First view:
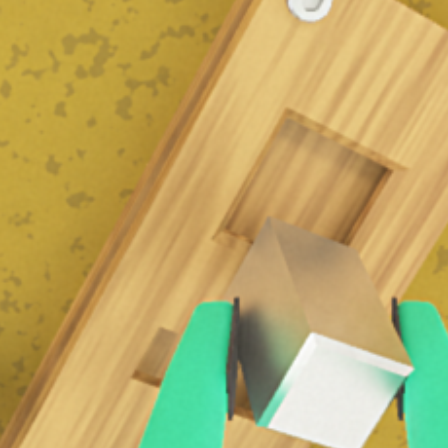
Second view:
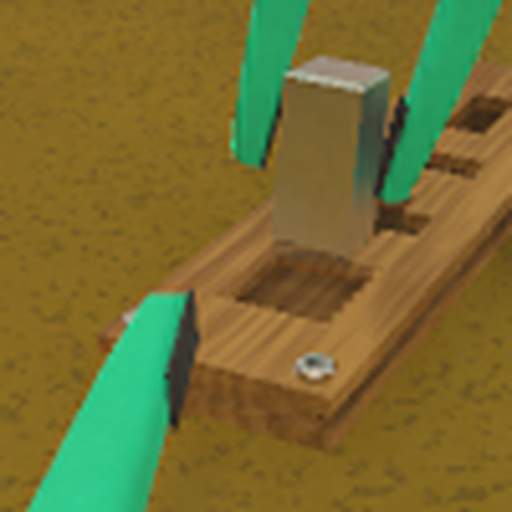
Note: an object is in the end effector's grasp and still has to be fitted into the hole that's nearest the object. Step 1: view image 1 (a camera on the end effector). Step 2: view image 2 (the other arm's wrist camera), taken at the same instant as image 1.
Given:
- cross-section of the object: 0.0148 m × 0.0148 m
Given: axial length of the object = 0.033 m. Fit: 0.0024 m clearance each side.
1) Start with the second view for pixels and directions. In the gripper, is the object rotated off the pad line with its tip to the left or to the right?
right

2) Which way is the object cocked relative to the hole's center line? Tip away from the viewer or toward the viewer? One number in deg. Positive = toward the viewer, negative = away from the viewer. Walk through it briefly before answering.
If it were straight, the object would be seen about 63° from end-on
It's seen about 68° from end-on
Its rear end leans 68 - 63 = 5° away from the viewer, so its tip points toward the viewer
Final answer: 5

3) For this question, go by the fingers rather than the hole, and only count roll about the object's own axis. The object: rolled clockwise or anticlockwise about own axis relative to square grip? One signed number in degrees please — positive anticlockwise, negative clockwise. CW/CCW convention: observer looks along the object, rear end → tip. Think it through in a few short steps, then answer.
Across its tip, its midline runs from [290, 232] to [354, 247]
Square in the fingers, that would run from [288, 238] to [356, 241]
So it's rolled about 29° clockwise
Final answer: -29

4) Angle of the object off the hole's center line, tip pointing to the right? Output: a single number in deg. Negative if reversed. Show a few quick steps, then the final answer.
Tip at [322, 239]
30 mm back along its center line: [338, 83]
If it were straight, that would be at [324, 87]
The difference has a component of 14.1 px to the right
At about 5.68 px/mm, that's 14.1 / 5.68 = 2.5 mm
Its rear end leans asin(2.5 / 30) = 5° that way, so its tip points to the left
Final answer: -5

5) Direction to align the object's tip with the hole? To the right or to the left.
left

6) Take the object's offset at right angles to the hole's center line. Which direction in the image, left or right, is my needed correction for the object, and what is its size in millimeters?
Left, 4.2 mm

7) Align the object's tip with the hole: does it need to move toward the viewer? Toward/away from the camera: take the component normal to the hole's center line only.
yes

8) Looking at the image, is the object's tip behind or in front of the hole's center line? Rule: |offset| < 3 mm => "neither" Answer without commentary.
behind

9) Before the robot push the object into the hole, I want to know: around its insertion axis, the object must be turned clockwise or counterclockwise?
Clockwise

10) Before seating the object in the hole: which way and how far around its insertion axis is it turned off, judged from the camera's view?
counterclockwise 4°

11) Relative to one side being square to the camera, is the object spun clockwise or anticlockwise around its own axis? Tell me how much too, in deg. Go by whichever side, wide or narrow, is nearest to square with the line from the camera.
Unclear from this view: somewhere between 39° clockwise and 9° clockwise. I'd look again from closer, or from another side.
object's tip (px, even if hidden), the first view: [288, 270]
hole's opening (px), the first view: [312, 204]
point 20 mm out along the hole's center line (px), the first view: [355, 259]
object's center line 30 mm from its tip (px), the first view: [332, 389]
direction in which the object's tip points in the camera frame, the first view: [-0.20, -0.50, 0.84]
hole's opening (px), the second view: [299, 281]
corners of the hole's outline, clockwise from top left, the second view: [224, 293], [276, 248], [370, 270], [323, 318]
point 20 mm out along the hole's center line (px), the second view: [299, 181]
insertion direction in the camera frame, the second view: [-0.04, 0.89, 0.46]
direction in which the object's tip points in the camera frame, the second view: [-0.12, 0.92, 0.38]
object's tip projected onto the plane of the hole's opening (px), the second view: [322, 259]
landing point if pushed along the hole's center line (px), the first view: [281, 259]

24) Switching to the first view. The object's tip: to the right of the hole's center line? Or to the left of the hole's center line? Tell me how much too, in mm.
left, 4.9 mm

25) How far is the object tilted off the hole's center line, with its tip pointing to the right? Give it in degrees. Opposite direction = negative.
5

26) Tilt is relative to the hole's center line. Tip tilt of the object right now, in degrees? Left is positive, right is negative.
-5°
